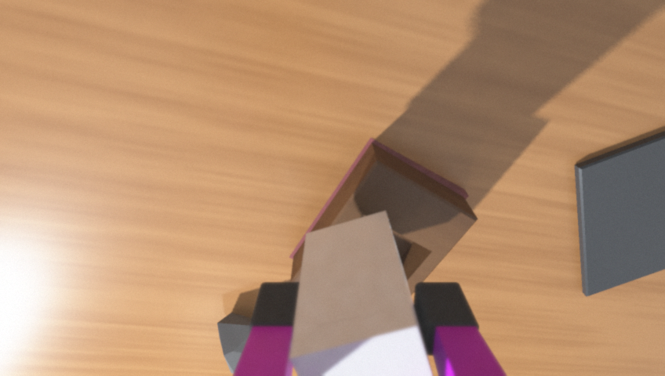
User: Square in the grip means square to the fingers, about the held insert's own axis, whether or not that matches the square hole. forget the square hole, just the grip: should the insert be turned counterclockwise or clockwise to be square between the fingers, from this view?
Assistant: clockwise

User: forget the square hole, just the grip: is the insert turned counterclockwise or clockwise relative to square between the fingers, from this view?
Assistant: counterclockwise

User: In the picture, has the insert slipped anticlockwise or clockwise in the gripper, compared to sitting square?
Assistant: anticlockwise

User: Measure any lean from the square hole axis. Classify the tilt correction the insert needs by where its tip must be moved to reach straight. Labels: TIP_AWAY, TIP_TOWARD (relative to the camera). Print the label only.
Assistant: TIP_TOWARD

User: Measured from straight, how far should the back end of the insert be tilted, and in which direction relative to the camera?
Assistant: 4°, away from the camera

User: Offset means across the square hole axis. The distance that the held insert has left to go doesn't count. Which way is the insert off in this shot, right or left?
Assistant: It's off to the left.

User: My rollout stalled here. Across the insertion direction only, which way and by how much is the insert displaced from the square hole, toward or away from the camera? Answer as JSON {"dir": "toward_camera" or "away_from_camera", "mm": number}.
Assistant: {"dir": "toward_camera", "mm": 10.3}

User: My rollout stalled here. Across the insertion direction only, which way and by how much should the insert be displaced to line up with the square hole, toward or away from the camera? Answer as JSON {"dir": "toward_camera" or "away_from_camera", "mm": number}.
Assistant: {"dir": "away_from_camera", "mm": 10.3}
